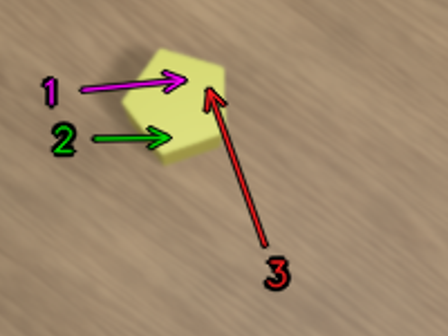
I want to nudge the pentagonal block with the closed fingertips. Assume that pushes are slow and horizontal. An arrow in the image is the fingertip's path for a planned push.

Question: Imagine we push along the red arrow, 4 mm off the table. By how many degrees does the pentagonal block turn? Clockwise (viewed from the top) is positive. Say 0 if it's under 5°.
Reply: -56
